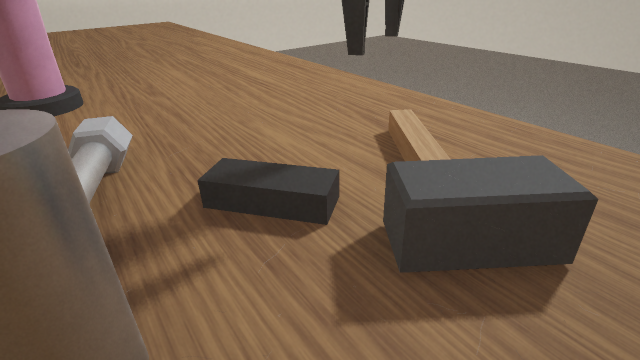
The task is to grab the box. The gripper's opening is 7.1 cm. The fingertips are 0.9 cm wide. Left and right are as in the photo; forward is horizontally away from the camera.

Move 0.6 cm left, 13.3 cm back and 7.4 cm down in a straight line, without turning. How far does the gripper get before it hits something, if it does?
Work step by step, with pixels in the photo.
Path of the gripper's tip: (375, 44) to (392, 254)
Height above the table: 10.2 cm to 2.8 cm
After 11.8 cm, a finger hits the mallet at (411, 163).
Answer: About 11.8 cm
